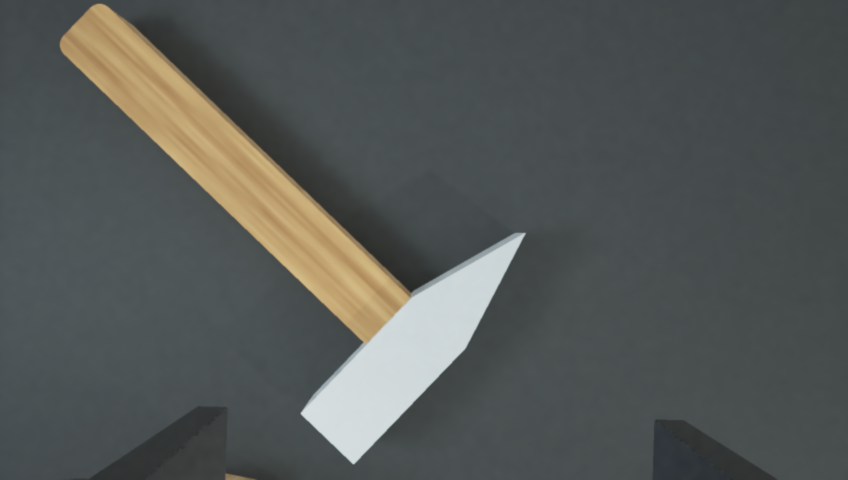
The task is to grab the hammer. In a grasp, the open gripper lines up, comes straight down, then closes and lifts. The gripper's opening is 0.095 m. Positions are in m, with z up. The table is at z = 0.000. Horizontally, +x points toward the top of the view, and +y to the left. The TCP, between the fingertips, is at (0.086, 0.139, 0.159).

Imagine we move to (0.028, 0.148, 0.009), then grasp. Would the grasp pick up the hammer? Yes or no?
No

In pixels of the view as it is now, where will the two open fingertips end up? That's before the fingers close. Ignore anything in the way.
(308, 462) and (513, 467)
